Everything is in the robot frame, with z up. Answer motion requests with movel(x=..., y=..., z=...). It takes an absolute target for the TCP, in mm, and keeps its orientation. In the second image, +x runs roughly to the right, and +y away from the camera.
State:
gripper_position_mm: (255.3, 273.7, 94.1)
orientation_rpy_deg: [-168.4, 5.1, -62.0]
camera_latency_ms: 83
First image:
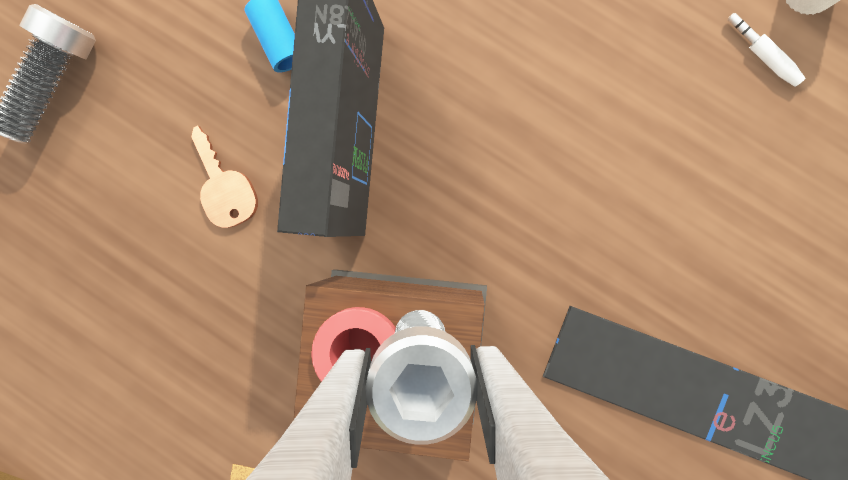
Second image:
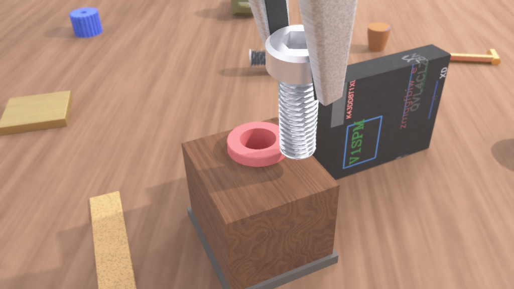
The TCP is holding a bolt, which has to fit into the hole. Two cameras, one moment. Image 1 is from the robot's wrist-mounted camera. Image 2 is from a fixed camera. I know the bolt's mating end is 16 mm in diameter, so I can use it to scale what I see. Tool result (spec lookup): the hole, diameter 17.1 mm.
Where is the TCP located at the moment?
(255.3, 273.7, 94.1)
